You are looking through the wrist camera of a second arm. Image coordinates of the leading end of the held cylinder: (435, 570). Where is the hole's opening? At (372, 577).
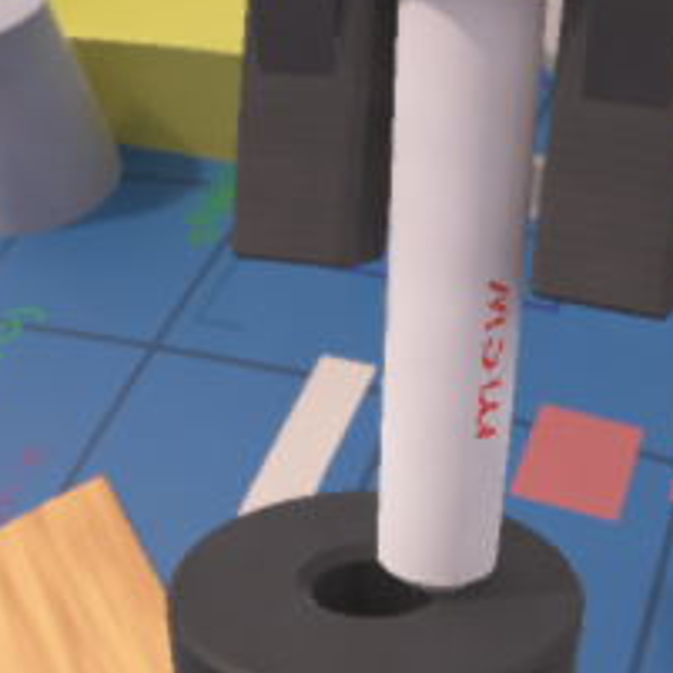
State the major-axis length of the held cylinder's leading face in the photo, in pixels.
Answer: 79 px

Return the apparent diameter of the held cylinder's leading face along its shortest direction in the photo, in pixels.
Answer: 41 px

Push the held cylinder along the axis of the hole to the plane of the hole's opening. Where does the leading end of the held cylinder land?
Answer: (435, 573)

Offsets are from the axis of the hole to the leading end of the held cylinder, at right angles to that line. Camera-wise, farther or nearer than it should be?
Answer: Farther

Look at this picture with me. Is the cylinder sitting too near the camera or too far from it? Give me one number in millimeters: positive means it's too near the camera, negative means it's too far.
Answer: -1.1 mm

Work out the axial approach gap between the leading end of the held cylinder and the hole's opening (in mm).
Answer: 0.3 mm

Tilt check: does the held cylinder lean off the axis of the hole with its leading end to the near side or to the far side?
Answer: far side

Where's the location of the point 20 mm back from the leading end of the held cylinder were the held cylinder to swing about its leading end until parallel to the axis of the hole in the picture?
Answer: (444, 361)

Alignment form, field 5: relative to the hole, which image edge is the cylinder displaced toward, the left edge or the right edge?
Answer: Right edge

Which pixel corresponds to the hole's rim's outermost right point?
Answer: (434, 579)

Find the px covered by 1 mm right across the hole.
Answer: 11.0
